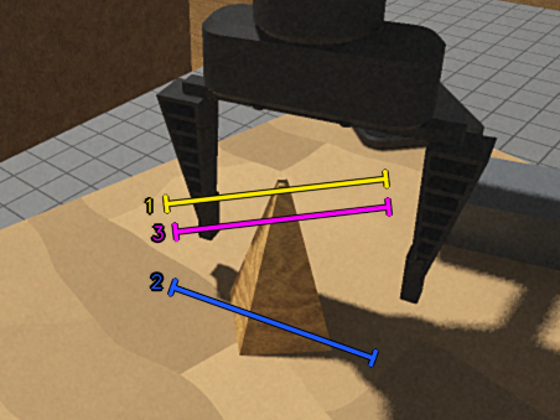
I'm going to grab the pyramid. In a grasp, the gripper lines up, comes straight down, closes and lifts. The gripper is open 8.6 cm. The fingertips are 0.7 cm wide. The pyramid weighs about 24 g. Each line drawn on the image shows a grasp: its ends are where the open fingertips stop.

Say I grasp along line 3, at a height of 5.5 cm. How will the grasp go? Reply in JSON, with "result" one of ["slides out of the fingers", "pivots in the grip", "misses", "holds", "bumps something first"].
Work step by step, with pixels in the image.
Open fingertips: (175, 231) and (388, 207)
Way in: clear.
The fingers overlap it by 1.7 cm from their tips.
Width at the pads: 1.2 cm
Once gripped, the pads press on it about 15° from head-on.
Weight: about 24 g
Center of mass: (279, 285), 0.1 cm horizontally from the middle of where it's gripped
The pads can hold that.
Answer: {"result": "holds"}
